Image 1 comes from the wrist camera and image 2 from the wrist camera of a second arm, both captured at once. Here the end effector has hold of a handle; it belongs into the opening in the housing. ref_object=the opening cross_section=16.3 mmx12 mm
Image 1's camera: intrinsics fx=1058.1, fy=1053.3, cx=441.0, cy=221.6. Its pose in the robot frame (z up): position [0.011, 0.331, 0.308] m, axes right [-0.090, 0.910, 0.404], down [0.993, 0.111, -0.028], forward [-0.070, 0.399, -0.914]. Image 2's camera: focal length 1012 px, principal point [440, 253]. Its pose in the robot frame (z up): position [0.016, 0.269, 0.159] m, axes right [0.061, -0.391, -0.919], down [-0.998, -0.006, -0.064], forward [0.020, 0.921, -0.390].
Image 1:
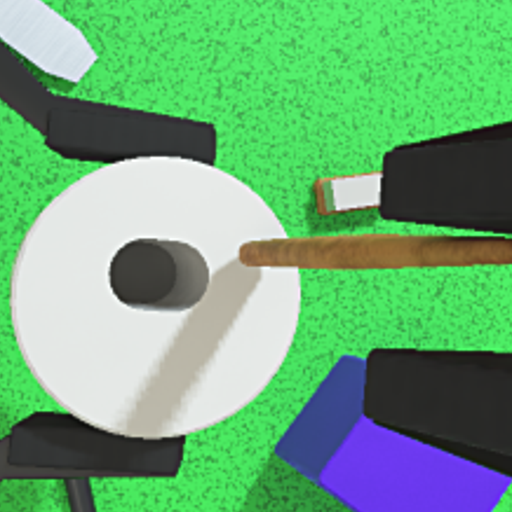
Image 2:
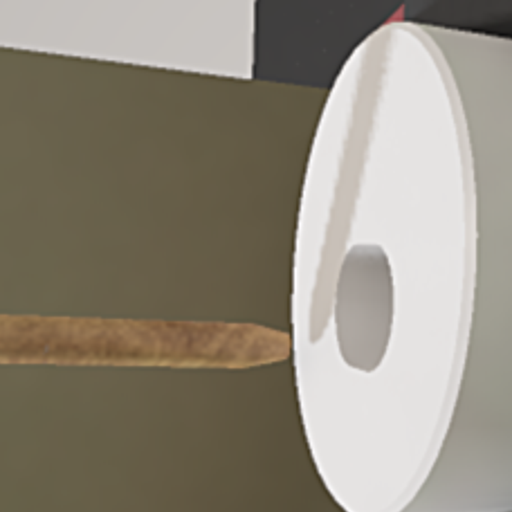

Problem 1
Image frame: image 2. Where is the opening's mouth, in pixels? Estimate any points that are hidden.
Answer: [362, 306]

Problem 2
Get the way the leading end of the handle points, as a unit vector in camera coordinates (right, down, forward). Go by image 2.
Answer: [0.92, 0.06, 0.38]

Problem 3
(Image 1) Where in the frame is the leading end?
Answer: [256, 252]

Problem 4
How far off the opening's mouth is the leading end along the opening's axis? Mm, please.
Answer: 3.0 mm

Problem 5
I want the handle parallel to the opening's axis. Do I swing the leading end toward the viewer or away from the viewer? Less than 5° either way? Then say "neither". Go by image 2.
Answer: neither

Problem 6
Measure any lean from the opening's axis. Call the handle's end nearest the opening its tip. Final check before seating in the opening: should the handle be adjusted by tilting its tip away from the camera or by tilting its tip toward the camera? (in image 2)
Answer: It should be adjusted by tilting its tip 2° away from the camera.

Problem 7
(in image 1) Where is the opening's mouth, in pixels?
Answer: [159, 275]

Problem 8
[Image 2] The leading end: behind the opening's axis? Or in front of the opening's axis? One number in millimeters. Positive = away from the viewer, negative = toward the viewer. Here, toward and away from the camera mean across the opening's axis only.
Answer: 15.4

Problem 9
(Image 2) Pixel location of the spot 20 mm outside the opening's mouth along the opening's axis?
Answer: [144, 296]

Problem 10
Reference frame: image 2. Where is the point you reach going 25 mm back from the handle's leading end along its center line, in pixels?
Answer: [32, 340]

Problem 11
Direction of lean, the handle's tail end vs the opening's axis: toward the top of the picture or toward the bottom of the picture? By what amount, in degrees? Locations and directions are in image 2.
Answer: 0°

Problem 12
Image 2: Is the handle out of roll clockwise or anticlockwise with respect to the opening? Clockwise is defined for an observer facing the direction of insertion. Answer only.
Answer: anticlockwise

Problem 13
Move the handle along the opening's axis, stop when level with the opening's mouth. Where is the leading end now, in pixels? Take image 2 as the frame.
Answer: [311, 348]

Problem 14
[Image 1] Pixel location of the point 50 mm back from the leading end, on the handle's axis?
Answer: [360, 251]

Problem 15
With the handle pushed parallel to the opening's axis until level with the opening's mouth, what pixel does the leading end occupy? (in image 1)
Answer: [252, 252]

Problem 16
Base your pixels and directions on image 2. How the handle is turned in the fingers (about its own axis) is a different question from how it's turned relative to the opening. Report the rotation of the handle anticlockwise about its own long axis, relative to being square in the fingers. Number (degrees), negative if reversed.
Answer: 11

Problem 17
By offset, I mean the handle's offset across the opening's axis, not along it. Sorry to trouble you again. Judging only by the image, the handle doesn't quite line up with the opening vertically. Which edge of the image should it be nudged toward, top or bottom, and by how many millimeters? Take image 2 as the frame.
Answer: Top, 4.4 mm

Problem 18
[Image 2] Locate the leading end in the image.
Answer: [284, 347]

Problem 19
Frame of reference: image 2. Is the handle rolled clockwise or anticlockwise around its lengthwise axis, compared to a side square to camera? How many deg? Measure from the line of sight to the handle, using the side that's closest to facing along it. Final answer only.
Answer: anticlockwise, 7°
